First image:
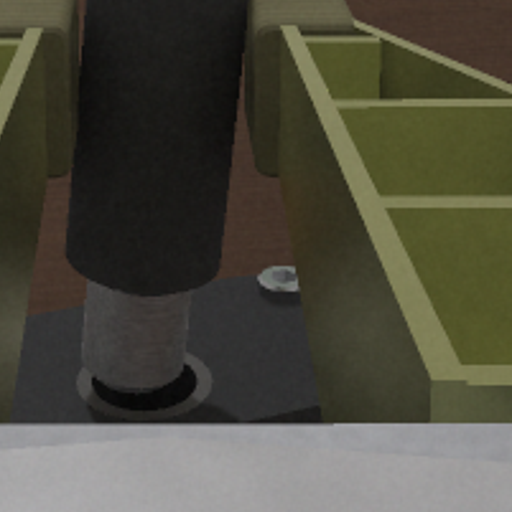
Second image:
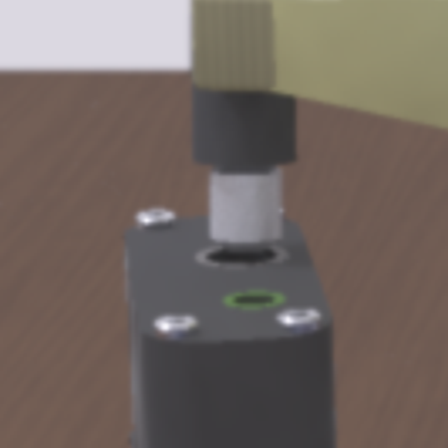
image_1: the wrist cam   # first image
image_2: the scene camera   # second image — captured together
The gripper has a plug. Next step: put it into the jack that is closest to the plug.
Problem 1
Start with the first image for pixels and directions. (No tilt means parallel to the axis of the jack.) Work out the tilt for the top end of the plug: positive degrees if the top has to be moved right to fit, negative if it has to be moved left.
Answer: -6°
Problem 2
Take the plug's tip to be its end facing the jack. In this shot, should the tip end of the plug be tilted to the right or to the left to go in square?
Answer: It should be tilted to the right.
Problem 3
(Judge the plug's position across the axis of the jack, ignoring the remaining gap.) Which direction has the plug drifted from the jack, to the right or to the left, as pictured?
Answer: It has drifted to the left.
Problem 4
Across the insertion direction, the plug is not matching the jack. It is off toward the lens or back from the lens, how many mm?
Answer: Toward the lens, 1 mm.
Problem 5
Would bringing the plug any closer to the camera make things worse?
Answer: Yes
